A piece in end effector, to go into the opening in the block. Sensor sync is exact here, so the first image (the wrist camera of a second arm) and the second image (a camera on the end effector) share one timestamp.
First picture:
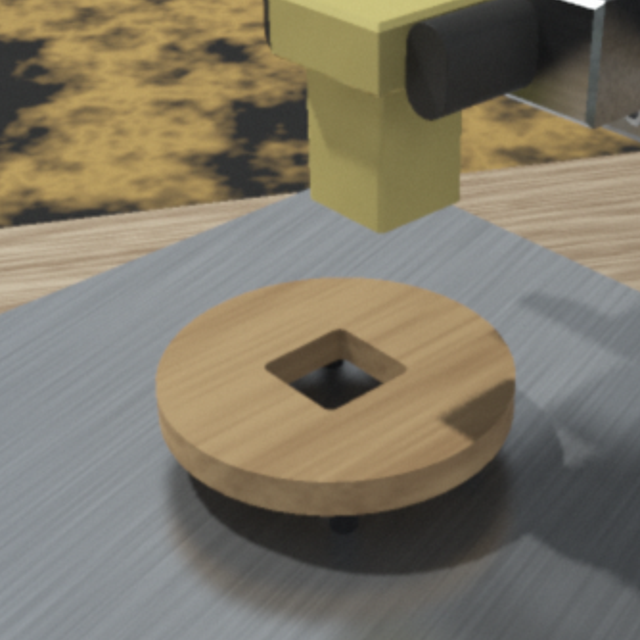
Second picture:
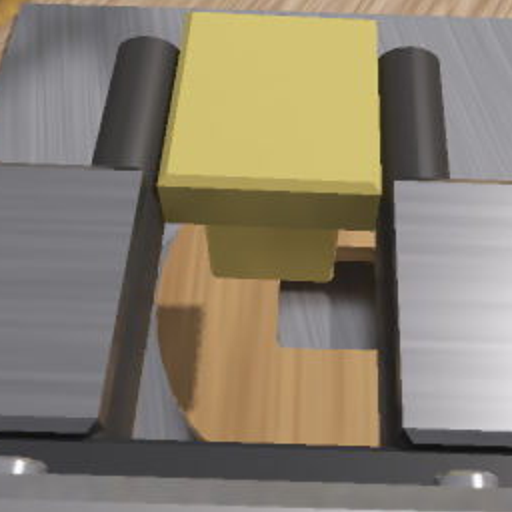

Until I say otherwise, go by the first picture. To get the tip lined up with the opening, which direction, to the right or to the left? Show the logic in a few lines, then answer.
Tip at (385, 199), opening at (335, 367)
Gap along the axis ≈ 36.8 mm
Pushed straight in, it lands at (386, 383)
Its miss has a component of 50.3 px to the right
Scale that way ≈ 5.55 px/mm
Offset = 50.3 / 5.55 = 9.1 mm
Answer: left

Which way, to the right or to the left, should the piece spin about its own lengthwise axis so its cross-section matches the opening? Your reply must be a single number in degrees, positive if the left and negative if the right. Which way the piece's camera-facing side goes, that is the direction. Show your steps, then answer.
Across its tip, its midline runs from (343, 215) to (424, 183)
Matched to the opening, that would run from (344, 216) to (424, 182)
So it's rolled about 1° to the left
Answer: -1

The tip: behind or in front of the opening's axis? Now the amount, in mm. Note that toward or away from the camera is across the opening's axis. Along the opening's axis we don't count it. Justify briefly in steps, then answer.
The first picture: tip at (385, 199), opening at (335, 367)
The second picture: tip at (275, 221), opening at (329, 295)
Let g be the gap along the axis, d the offset away from the first picture's camera, and s the offset to the right in the first picture
s ≈ 9.1 mm
In the first picture it looks 27.4 mm out along the axis: 0.83 g + 0.56 d - 0.01 s = 27.4
In the second picture it looks -9.6 mm across the axis (right is positive): 0.81 d - 0.58 s = -9.6
Solving: g = 36.7 mm, d = -5.3 mm
Answer: in front, 5.3 mm
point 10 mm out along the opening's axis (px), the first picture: (334, 321)
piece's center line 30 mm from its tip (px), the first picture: (384, 24)
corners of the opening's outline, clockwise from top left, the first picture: (259, 366), (340, 326), (411, 369), (330, 412)
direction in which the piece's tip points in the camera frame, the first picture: [0.02, 0.88, 0.47]
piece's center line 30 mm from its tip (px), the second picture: (276, 116)
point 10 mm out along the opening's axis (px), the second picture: (332, 273)
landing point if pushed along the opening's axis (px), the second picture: (276, 311)

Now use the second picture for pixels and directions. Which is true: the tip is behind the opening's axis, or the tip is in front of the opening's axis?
in front

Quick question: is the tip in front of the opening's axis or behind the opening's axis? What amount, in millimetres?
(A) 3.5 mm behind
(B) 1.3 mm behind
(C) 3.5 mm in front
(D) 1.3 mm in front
C
